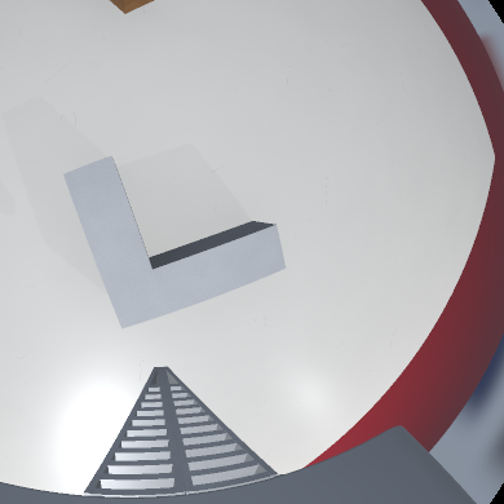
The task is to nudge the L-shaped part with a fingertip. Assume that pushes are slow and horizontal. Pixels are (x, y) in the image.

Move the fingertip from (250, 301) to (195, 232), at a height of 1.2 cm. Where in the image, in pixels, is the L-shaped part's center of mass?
(164, 251)

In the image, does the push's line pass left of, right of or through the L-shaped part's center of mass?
Right of it

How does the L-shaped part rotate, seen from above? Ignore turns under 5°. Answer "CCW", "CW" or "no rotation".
CCW
